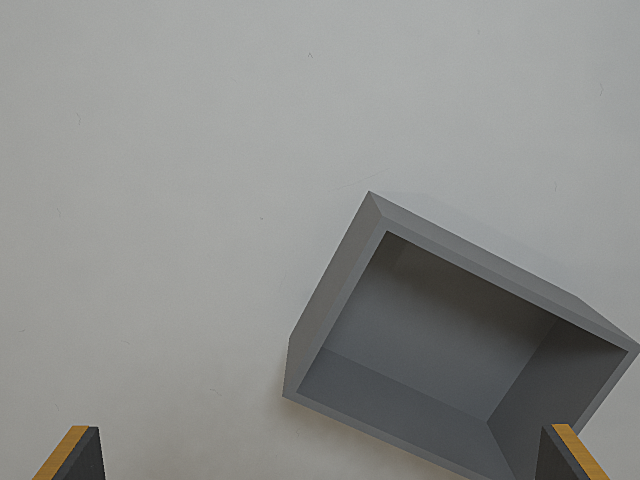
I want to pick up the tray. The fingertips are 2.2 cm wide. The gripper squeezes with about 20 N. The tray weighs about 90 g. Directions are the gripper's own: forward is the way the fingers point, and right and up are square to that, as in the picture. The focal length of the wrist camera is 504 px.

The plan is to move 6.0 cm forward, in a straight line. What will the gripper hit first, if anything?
Nothing
